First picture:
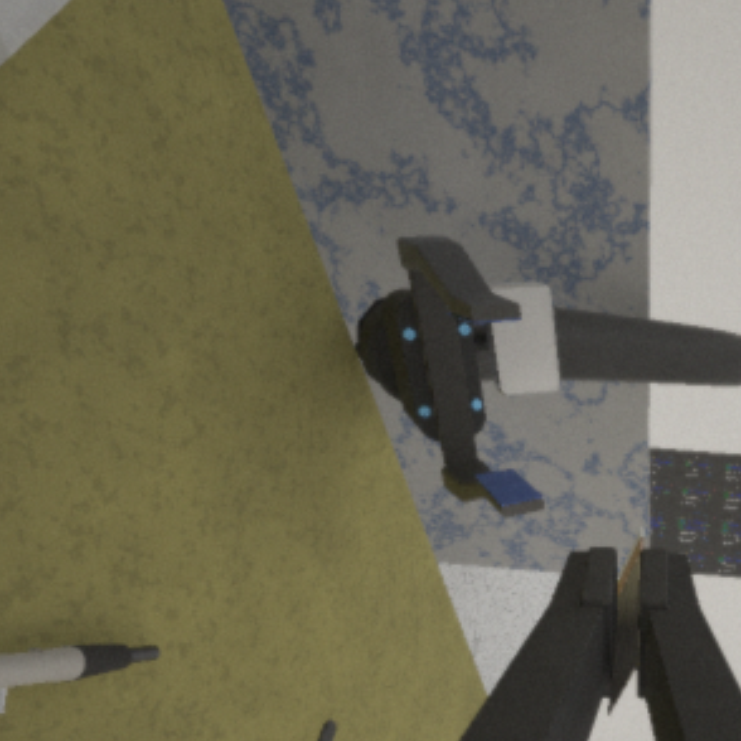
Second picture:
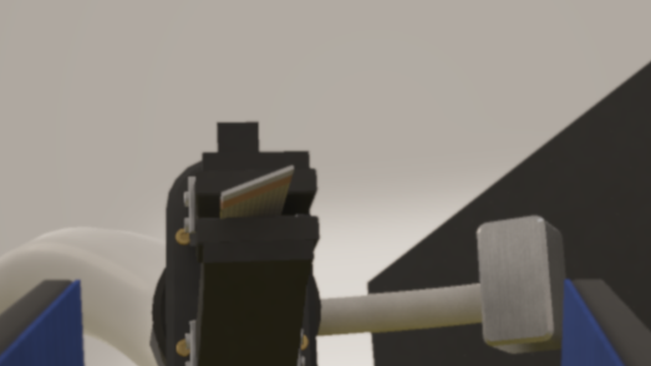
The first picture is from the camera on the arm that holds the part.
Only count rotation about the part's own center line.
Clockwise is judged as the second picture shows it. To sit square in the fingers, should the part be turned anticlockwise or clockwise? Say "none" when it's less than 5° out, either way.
clockwise
